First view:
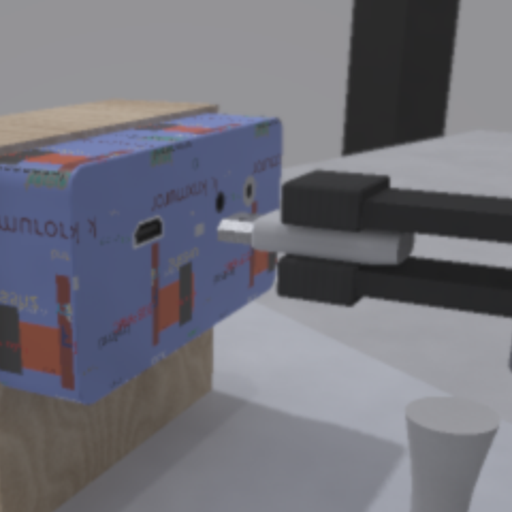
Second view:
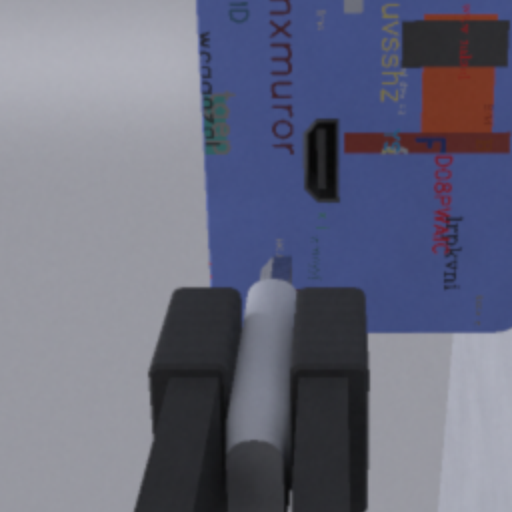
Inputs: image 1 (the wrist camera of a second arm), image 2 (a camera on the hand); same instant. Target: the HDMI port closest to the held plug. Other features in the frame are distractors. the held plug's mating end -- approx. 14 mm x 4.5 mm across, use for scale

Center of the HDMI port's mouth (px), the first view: [148, 230]
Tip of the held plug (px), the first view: [229, 225]
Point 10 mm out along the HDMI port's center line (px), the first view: [182, 234]
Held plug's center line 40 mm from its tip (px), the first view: [397, 244]
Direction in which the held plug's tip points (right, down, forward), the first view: [-0.88, -0.19, 0.44]
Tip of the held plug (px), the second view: [277, 296]
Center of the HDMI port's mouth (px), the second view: [321, 161]
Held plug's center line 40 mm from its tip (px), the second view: [257, 483]
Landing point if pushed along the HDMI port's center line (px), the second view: [286, 214]
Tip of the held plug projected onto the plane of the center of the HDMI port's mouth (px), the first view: [128, 213]
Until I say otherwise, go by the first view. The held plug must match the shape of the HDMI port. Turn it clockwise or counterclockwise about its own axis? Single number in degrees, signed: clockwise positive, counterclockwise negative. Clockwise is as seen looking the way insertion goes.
0
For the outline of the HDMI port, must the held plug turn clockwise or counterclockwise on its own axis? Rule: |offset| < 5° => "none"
none
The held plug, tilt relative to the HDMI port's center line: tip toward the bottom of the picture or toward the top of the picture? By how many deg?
0°
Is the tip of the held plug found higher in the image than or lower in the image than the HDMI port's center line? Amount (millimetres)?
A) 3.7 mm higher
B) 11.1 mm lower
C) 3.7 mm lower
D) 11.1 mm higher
A
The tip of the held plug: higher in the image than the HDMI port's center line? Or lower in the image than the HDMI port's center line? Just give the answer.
Higher
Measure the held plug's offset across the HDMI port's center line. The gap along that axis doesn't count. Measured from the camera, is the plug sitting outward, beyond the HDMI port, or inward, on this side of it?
Inward
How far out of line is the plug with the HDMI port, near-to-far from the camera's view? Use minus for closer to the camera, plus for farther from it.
-11.5 mm
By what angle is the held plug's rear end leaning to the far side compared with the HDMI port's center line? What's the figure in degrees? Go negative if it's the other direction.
0
